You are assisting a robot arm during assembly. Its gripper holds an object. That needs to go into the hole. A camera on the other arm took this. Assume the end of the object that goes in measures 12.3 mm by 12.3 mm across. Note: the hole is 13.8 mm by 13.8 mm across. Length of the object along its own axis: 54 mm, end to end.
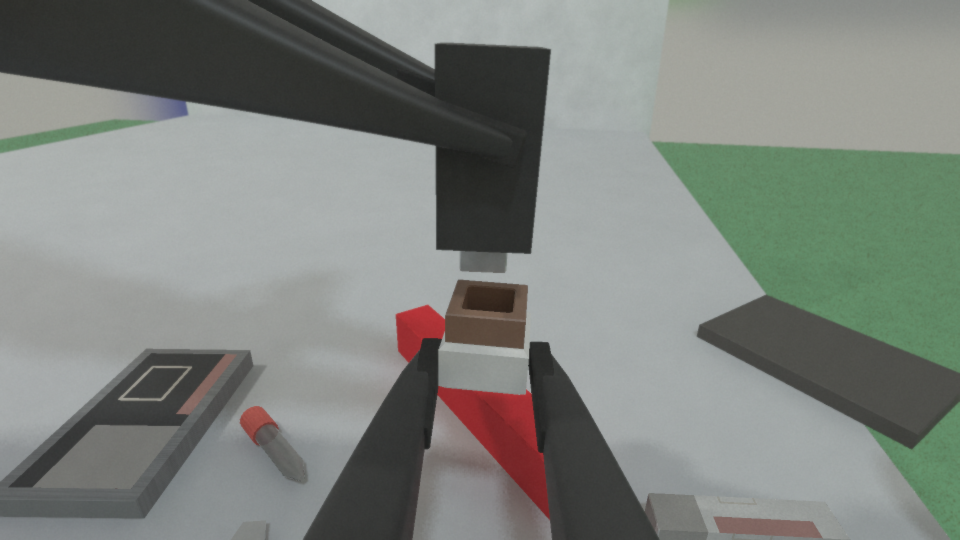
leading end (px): (483, 263)
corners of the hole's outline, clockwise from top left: (468, 285), (515, 288), (512, 312), (461, 308)
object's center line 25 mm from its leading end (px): (487, 172)
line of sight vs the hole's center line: 62 degrees
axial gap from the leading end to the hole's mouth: 1.06 cm
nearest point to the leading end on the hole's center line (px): (490, 263)
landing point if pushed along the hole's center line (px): (481, 297)
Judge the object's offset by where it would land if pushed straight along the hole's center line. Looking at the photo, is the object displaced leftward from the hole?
Yes
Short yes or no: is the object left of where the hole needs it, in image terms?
Yes
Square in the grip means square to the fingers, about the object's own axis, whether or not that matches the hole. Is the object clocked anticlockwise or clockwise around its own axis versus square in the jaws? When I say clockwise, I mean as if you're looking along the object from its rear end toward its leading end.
anticlockwise
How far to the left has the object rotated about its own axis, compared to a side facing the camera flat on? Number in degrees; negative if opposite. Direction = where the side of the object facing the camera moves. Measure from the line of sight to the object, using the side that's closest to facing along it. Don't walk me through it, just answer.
0
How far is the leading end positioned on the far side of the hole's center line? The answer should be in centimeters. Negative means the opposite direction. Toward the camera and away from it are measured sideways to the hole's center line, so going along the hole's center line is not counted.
+0.01
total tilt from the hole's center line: 0 degrees
